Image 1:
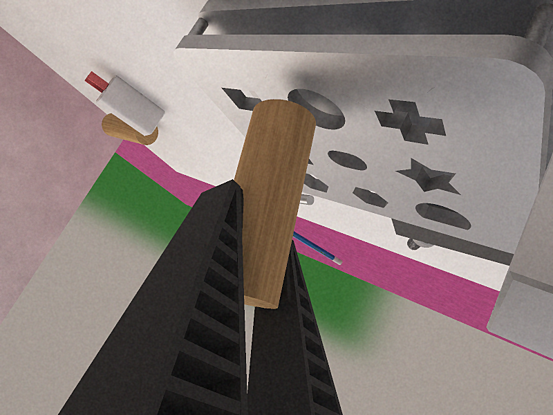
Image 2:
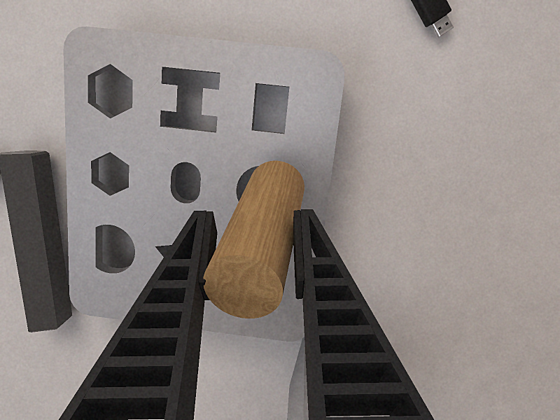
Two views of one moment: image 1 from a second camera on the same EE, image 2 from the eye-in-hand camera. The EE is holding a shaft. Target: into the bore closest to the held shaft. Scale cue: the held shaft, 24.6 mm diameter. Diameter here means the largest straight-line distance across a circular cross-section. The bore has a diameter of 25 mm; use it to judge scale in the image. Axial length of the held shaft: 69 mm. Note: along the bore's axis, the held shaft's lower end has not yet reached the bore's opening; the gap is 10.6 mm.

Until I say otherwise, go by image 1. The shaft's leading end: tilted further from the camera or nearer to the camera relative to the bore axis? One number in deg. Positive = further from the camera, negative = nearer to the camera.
9

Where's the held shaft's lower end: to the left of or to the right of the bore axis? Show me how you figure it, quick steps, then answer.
Leading end at [284, 119], bore at [315, 110]
Gap along the axis ≈ 10.6 mm
Pushed straight in, it lands at [296, 96]
Its miss has a component of 23.2 px to the left
Scale that way ≈ 2.57 px/mm
Offset = 23.2 / 2.57 = 9.0 mm
So: Left

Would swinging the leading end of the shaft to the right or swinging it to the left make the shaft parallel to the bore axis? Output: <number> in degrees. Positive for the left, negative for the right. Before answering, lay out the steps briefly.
Leading end at [284, 119]
50 mm back along its center line: [254, 243]
If it were straight, that would be at [219, 233]
The difference has a component of 34.9 px to the right
At about 2.88 px/mm, that's 34.9 / 2.88 = 12.1 mm
Its rear end leans asin(12.1 / 50) = 14° that way, so its leading end points to the left
So: -14

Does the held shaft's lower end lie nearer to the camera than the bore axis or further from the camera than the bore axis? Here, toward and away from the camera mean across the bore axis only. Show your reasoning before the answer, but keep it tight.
Image 1: leading end at [284, 119], bore at [315, 110]
Image 2: leading end at [277, 186], bore at [262, 191]
Let g be the gap along the axis, d the offset away from image 1's camera, and s the offset to the right in image 1
s ≈ -9.0 mm
In image 1 it looks 8.6 mm out along the axis: 0.89 g + 0.45 d + 0.01 s = 8.6
In image 2 it looks 4.5 mm across the axis (right is positive): -0.95 d - 0.32 s = 4.5
Solving: g = 10.6 mm, d = -1.7 mm
So: Nearer
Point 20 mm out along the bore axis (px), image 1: [292, 152]
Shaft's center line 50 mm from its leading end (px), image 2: [255, 251]
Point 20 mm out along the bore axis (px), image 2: [257, 201]
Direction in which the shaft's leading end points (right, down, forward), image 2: [0.14, -0.49, 0.86]
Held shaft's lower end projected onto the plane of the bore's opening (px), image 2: [278, 182]

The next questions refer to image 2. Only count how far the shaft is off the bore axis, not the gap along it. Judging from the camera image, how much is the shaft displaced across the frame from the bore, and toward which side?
7.8 mm toward the right
